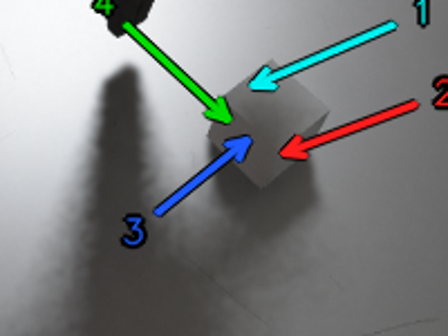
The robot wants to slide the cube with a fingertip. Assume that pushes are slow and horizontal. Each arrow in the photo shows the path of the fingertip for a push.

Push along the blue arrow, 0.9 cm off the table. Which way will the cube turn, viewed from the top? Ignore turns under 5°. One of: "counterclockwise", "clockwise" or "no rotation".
no rotation
